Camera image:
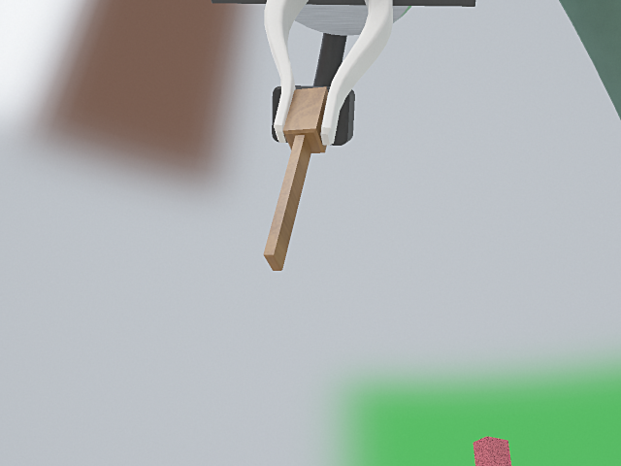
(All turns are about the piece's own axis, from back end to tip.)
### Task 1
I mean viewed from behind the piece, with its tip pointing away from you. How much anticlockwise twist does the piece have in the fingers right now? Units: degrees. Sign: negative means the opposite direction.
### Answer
-9
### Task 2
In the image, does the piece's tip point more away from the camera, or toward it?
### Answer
Toward
